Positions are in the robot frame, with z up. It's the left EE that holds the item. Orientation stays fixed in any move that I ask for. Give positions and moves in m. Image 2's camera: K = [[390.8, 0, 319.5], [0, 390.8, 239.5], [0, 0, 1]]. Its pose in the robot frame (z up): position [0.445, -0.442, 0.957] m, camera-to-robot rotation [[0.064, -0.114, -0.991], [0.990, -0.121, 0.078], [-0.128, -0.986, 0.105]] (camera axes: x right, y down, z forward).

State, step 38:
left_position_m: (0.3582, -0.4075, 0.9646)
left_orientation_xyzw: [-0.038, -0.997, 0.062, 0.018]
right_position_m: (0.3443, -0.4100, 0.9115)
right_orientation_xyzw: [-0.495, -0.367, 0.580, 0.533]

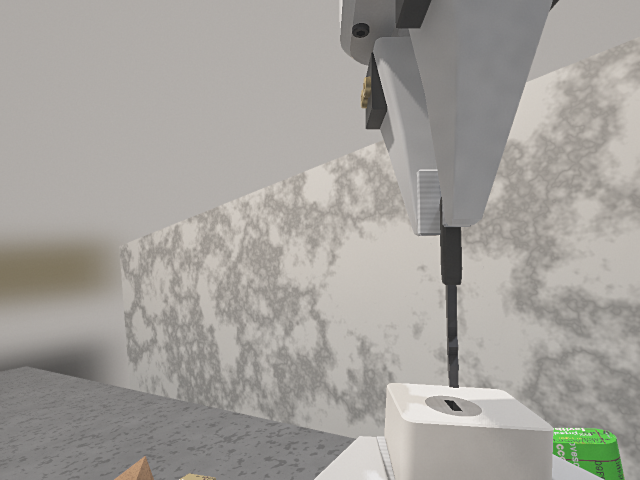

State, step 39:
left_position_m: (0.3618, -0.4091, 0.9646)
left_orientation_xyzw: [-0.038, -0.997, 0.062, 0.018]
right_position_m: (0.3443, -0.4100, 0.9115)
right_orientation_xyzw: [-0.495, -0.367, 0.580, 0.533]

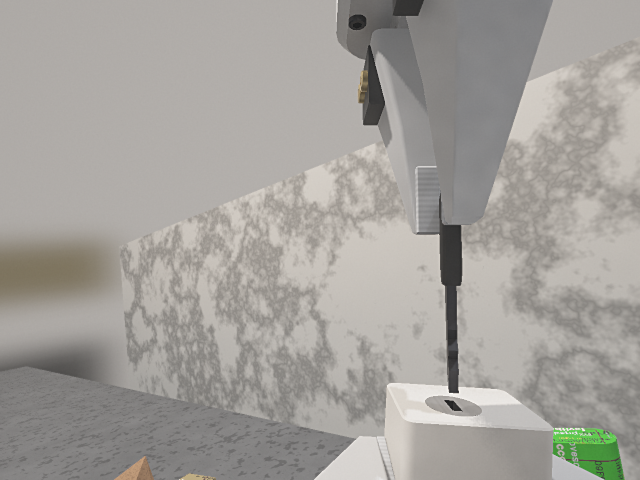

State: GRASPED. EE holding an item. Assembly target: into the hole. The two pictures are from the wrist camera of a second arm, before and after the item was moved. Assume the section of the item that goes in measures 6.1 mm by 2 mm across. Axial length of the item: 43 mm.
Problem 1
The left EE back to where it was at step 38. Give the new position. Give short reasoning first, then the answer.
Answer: Now at (0.3618, -0.4091, 0.9646)
Move by (-0.0036, 0.0016, 0.0000)
x: 0.3618 - 0.0036 = 0.3582
y: -0.4091 + 0.0016 = -0.4075
z: 0.9646 + 0.0000 = 0.9646
=> (0.3582, -0.4075, 0.9646)
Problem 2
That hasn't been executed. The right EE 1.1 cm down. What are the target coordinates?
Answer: (0.3443, -0.4100, 0.9005)
